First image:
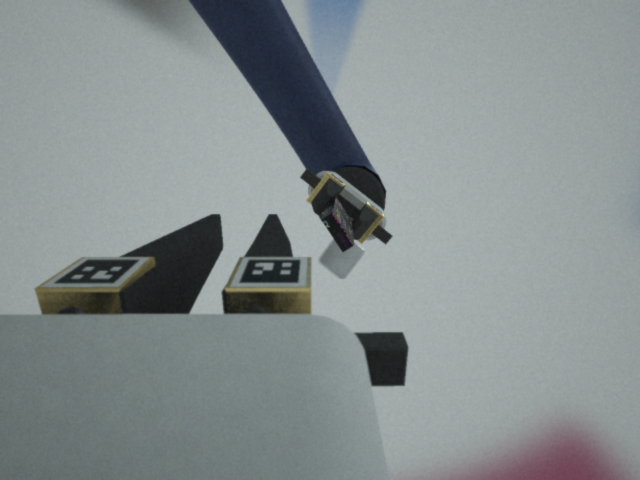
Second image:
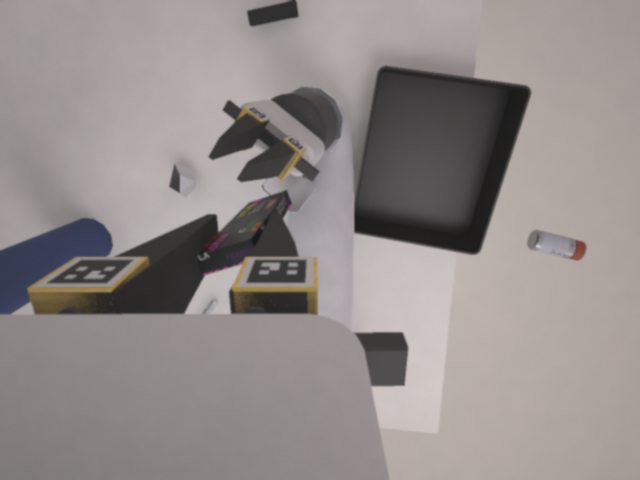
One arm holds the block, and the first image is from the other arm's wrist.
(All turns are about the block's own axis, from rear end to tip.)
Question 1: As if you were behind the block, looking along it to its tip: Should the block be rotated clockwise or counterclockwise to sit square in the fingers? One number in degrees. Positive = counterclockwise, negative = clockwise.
-20
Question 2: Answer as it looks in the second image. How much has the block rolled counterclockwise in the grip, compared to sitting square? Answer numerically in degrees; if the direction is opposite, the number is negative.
20
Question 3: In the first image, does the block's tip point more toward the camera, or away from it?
toward
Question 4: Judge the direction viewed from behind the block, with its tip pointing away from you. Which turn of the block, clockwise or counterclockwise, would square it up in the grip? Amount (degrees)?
20 deg clockwise
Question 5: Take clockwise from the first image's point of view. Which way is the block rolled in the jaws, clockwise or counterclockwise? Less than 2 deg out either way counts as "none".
clockwise
